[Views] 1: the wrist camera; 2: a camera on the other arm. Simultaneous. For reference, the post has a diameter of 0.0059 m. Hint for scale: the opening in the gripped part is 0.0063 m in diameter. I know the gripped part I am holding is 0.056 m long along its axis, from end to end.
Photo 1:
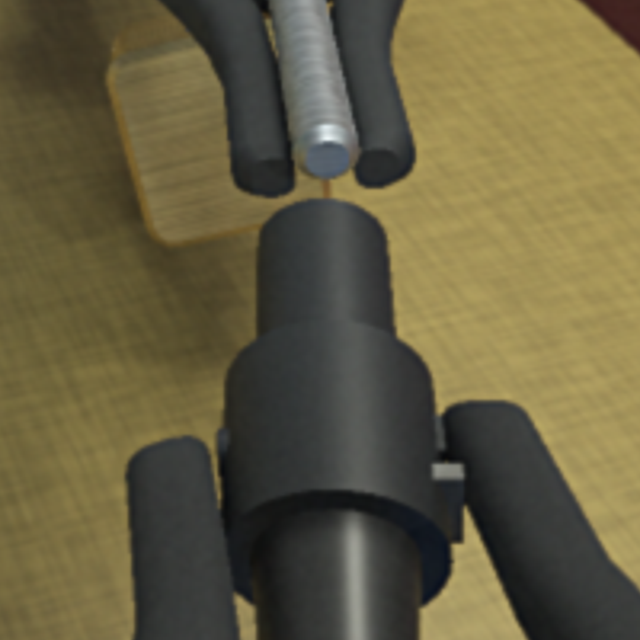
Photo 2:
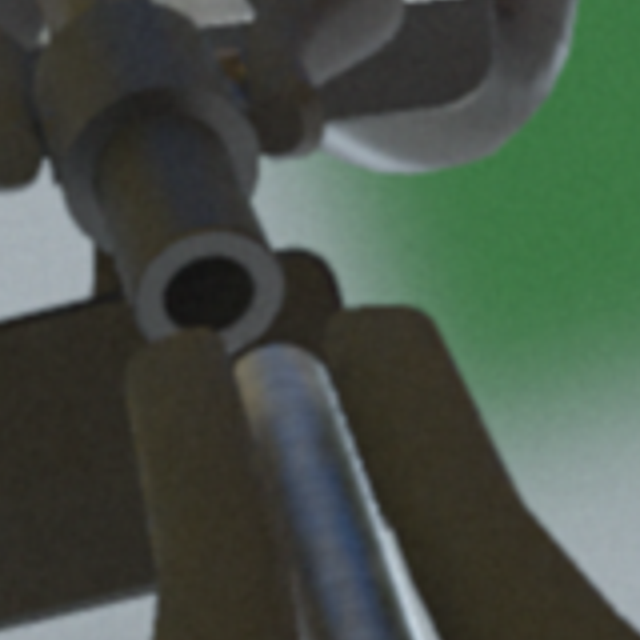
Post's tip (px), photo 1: (327, 159)
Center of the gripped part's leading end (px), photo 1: (322, 243)
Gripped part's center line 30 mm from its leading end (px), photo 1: (335, 580)
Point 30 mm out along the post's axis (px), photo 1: (373, 397)
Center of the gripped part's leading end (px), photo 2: (209, 295)
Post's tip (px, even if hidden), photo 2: (273, 382)
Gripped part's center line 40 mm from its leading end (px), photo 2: (100, 17)
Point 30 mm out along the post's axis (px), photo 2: (203, 157)
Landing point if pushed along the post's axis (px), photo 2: (245, 428)
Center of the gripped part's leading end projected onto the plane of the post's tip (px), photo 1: (303, 135)

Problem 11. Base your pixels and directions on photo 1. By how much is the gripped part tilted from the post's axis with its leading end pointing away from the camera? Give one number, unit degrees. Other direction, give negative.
-6

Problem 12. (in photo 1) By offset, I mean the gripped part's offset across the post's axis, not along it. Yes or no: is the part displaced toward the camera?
Yes

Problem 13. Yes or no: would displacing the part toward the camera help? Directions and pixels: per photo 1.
No
